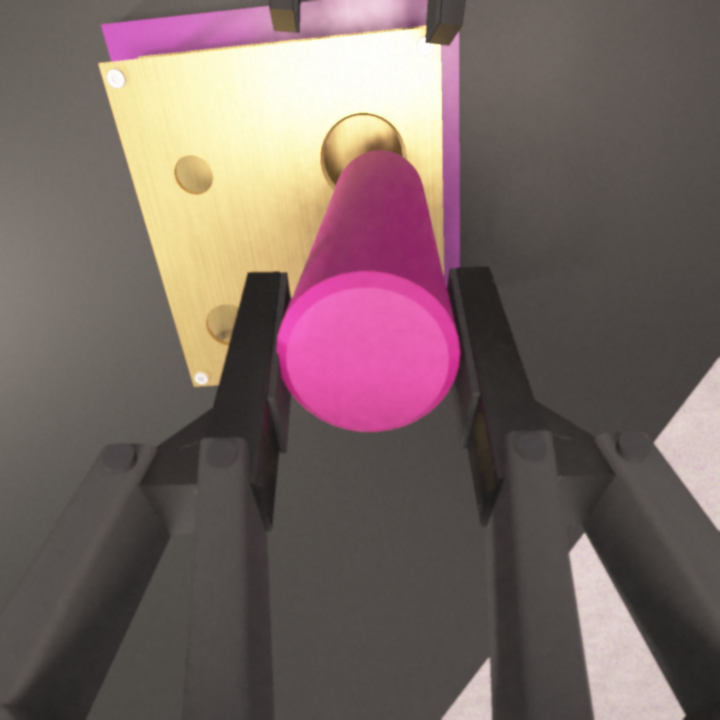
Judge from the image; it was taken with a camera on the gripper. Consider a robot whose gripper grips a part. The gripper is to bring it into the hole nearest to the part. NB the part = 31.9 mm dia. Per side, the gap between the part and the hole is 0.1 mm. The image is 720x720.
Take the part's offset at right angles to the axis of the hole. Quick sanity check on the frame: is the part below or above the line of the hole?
Below
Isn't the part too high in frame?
No
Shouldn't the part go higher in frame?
Yes
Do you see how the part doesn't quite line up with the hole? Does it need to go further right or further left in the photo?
It needs to go further left.
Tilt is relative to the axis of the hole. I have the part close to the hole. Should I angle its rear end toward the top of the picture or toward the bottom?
Bottom
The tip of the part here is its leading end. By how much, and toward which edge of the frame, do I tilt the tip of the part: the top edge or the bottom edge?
2° toward the top edge
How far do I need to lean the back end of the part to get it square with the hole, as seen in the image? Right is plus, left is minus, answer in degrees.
2°
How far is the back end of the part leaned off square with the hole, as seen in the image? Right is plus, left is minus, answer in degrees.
-2°
